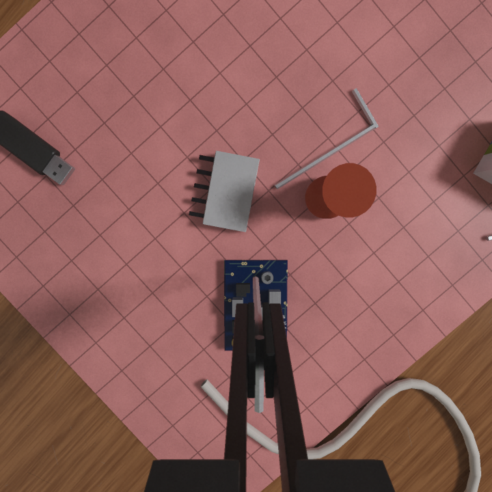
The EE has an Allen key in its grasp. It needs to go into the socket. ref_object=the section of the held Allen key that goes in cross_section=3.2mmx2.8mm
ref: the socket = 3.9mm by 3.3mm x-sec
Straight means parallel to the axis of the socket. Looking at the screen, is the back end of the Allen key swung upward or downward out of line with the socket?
downward

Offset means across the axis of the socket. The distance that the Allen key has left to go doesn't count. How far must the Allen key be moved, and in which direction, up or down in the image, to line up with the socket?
3 mm down

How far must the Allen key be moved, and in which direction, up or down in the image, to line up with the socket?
3 mm down

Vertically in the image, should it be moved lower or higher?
Lower

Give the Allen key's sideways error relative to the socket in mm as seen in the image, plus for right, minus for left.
-7 mm

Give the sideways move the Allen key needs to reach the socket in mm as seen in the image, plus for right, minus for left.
+7 mm

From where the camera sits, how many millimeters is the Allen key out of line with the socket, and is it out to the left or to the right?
7 mm, to the left
